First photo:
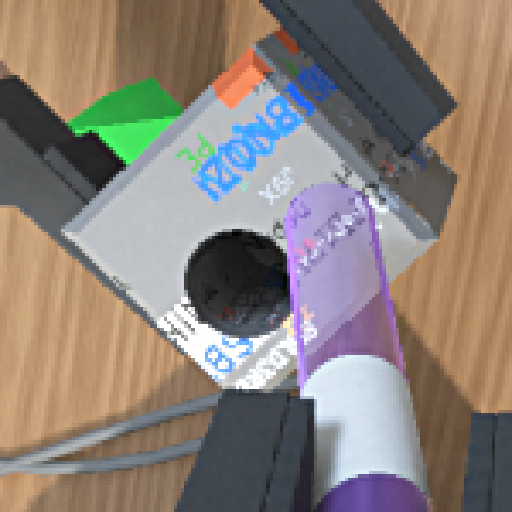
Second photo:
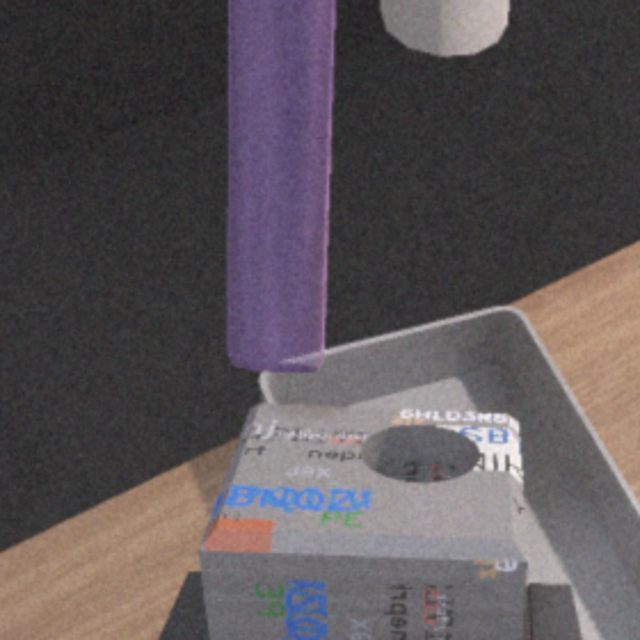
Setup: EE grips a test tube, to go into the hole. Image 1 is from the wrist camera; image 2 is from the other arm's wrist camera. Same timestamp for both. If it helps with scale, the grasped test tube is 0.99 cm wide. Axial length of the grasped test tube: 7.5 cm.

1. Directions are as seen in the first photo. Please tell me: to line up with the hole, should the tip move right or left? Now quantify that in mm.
12.2 mm left
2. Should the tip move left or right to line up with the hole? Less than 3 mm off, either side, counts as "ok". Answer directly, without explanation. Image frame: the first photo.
Left
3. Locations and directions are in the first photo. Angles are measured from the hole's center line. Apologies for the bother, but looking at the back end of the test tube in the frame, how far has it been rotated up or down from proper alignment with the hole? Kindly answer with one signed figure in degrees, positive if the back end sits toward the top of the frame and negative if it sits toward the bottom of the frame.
-15°
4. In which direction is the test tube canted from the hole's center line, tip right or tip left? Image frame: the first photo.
Left
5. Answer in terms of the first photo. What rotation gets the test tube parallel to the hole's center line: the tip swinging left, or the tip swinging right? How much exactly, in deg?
10° right
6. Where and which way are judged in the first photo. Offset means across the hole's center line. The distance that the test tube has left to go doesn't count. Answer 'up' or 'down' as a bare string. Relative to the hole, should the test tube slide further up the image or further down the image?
down
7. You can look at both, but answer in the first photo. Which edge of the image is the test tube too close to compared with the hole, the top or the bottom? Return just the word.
top
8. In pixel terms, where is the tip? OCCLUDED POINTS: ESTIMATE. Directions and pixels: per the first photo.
(329,219)
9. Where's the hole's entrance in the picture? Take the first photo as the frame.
(241,284)
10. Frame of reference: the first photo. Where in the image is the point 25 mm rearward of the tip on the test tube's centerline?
(346,333)
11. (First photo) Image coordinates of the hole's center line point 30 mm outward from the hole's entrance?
(185,358)
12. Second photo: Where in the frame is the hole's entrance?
(420,452)
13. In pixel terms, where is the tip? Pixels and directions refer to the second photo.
(275,366)
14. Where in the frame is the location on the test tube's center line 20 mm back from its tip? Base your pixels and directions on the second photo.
(279,165)
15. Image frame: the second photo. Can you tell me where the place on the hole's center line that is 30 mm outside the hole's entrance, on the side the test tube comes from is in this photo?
(424,174)
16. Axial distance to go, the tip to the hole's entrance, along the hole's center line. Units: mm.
9.1 mm
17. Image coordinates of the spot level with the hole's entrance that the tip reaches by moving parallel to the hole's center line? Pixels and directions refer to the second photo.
(281,442)
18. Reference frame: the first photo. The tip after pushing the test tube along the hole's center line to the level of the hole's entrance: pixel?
(340,203)
